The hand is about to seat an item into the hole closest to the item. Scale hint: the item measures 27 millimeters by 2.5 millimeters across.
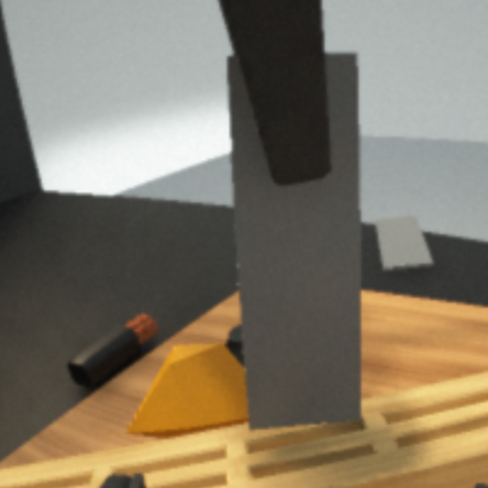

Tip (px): (305, 423)
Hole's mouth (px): (305, 435)
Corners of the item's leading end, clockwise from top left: (249, 425), (358, 415), (360, 420), (249, 430)
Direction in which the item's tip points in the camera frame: [0.03, 0.93, 0.37]
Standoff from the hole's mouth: 1.9 mm
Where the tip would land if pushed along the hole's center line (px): (306, 429)
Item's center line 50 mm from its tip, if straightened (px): (270, 225)
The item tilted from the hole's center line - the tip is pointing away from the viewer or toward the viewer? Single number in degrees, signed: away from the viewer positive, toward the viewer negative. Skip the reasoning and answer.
-7
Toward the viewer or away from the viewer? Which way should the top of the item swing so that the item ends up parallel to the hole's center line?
Toward
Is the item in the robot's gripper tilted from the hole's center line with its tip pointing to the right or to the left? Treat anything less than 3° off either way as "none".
Left
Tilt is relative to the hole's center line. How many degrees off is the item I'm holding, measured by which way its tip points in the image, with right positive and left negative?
-7°
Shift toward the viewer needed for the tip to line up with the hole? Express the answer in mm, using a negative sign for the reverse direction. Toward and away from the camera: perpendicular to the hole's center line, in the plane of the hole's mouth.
2.3
